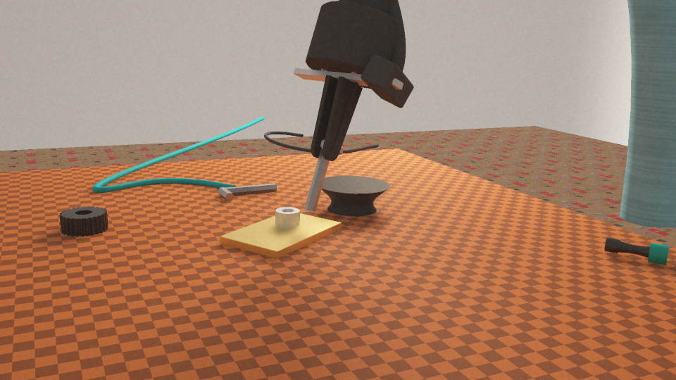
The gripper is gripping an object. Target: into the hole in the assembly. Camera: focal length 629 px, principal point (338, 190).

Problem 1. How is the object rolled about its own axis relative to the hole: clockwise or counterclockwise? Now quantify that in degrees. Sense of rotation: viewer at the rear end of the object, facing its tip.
Unclear from this view: somewhere between 19 degrees clockwise and 22 degrees counterclockwise. I'd look again from closer, or from another side.
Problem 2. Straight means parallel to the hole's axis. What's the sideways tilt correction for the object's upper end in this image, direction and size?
Left, 14°
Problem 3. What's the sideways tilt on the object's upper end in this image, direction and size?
Right, 14°
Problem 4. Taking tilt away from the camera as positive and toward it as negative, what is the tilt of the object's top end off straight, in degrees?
+15°
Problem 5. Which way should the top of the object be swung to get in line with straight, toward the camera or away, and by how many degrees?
Toward the camera, 15°
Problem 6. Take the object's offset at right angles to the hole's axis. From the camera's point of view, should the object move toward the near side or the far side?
Toward the far side.
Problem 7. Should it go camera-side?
No.
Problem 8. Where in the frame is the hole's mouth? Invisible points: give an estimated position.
(287, 210)
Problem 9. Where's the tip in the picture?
(309, 211)
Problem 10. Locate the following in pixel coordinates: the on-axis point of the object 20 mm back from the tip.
(315, 188)
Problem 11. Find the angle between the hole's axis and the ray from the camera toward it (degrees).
74
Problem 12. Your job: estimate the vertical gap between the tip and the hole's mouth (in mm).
2.4
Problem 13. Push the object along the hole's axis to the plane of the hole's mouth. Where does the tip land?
(309, 213)
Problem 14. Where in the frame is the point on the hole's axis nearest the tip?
(287, 207)
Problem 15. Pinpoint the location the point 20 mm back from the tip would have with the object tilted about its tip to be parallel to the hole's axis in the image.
(310, 188)
